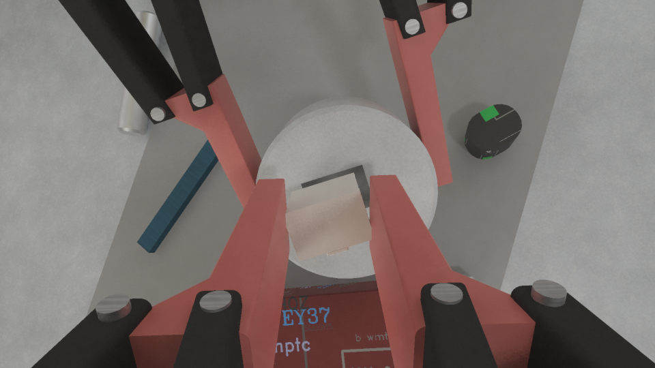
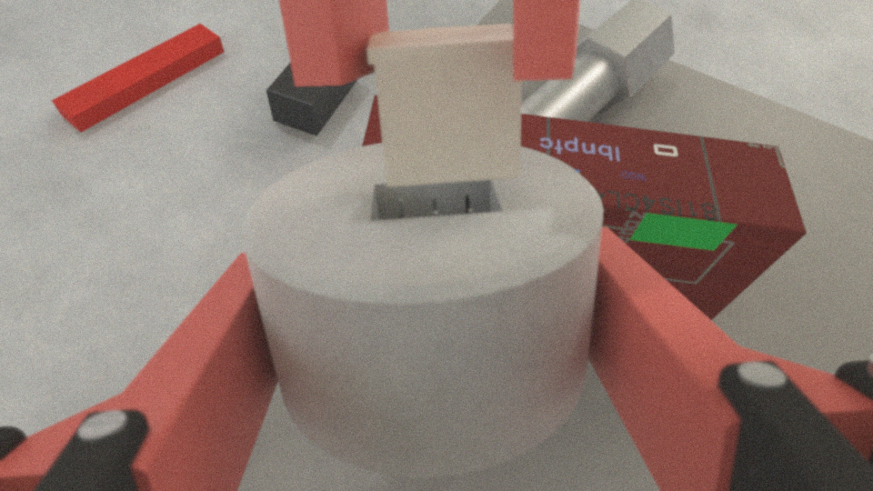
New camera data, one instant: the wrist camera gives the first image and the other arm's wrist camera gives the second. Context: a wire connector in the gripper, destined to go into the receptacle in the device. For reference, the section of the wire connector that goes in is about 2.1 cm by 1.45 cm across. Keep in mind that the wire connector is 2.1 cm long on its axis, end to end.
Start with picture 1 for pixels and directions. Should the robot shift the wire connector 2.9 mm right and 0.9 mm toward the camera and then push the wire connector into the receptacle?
Yes. It's already straight, so go ahead.
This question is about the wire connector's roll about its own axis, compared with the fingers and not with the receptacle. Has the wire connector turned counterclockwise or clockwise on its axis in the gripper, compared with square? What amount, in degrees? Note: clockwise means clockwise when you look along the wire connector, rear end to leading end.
16 deg counterclockwise
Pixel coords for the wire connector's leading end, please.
(329, 202)
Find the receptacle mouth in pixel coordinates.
(338, 194)
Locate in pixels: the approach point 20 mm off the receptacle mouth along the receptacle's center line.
(338, 215)
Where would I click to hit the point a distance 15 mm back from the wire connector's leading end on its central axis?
(328, 218)
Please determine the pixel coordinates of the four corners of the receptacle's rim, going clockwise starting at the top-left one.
(300, 183), (362, 164), (375, 205), (315, 223)
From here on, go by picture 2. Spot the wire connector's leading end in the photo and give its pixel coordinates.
(450, 166)
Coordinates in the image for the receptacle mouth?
(434, 197)
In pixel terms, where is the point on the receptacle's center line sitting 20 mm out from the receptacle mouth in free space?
(427, 80)
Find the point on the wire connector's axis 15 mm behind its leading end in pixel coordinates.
(446, 76)
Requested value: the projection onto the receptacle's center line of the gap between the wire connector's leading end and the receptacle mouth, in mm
5.5
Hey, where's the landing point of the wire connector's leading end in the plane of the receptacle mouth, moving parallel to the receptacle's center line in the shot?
(451, 196)
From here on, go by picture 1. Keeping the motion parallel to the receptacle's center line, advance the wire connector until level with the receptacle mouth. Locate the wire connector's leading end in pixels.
(329, 197)
